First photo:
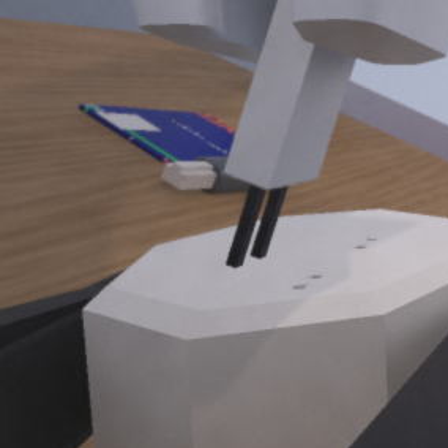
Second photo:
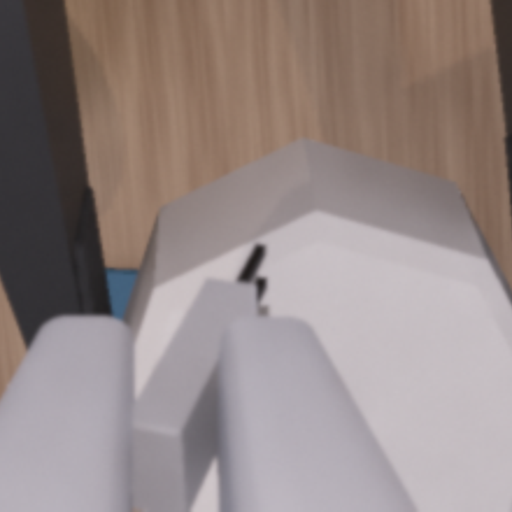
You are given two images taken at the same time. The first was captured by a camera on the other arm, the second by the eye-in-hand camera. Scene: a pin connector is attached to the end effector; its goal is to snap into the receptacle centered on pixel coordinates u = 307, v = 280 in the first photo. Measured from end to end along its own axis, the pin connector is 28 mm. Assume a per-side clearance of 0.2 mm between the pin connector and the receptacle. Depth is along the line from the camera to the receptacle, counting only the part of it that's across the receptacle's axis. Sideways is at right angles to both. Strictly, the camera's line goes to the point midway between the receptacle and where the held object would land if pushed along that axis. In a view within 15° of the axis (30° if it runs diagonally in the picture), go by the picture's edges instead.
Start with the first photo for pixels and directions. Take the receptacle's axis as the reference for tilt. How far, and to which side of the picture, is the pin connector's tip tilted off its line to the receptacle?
18° to the left
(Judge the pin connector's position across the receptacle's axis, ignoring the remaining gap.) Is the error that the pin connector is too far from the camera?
No
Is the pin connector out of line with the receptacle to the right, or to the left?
left
